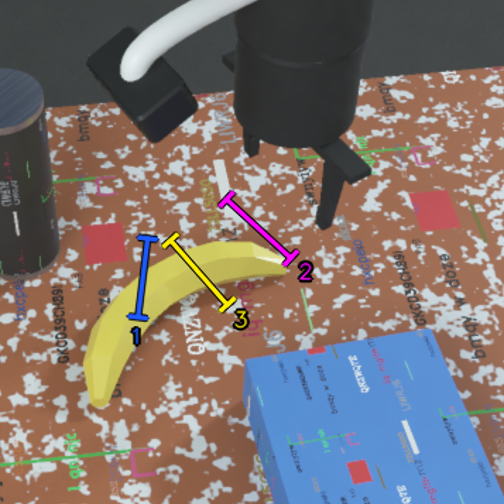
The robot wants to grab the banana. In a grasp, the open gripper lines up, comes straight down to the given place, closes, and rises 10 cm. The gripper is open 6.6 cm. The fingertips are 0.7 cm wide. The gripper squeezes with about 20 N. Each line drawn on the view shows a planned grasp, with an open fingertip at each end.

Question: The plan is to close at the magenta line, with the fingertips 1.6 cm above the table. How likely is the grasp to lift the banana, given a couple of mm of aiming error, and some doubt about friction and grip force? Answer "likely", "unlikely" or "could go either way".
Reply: unlikely
